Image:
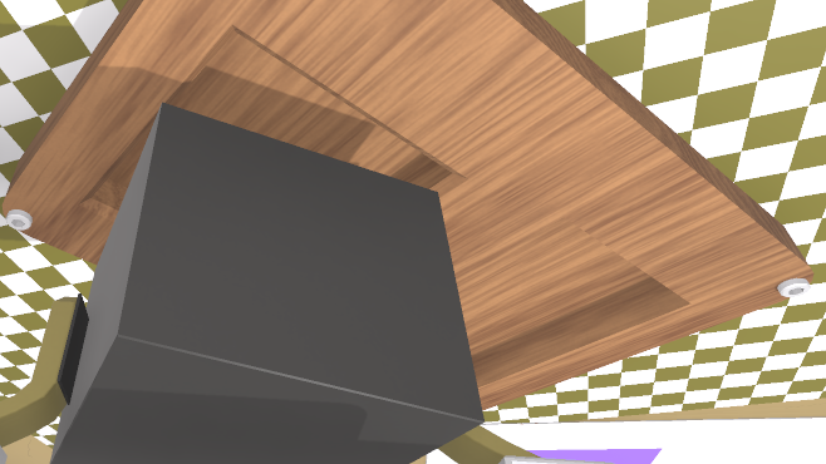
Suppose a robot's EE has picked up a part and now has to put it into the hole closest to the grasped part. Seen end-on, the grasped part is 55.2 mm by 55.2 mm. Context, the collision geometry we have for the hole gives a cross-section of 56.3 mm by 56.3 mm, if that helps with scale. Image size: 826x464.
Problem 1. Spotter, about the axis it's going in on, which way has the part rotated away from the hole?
Counterclockwise
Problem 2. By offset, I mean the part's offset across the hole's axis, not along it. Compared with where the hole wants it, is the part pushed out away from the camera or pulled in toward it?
Pushed out
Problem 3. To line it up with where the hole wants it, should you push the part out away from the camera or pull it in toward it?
Pull in
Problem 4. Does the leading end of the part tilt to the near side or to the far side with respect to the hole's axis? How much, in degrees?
0°
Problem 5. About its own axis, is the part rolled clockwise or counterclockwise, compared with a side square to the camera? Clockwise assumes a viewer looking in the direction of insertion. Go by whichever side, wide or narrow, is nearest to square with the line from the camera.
Clockwise
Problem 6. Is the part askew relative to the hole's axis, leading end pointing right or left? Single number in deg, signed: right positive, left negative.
0
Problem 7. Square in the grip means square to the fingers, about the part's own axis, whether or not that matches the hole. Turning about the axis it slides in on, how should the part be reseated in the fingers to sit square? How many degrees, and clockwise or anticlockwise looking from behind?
21 degrees anticlockwise
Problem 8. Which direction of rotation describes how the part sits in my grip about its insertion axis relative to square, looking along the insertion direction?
Clockwise
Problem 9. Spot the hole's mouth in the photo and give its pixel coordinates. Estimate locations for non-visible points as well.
(263, 192)
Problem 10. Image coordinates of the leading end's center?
(249, 234)
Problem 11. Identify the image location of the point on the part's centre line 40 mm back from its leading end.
(240, 415)
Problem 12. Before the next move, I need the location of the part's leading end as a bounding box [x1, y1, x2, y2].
[95, 101, 437, 324]
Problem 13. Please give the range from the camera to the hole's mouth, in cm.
14.2 cm
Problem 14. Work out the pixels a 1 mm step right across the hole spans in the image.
4.6
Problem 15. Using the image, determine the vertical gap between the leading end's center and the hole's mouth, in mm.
9.1 mm
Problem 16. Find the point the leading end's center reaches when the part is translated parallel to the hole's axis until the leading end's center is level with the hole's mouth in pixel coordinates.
(251, 201)
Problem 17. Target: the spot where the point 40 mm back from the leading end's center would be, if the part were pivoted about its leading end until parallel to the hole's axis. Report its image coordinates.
(240, 415)
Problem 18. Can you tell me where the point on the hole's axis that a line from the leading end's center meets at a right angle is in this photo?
(262, 225)
